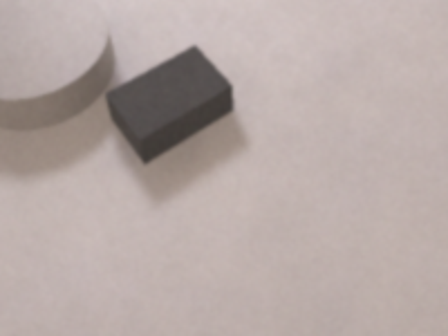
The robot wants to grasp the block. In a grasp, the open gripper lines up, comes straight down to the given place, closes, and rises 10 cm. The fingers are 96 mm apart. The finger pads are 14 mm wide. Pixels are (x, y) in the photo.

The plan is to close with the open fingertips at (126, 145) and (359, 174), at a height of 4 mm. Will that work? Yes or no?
No
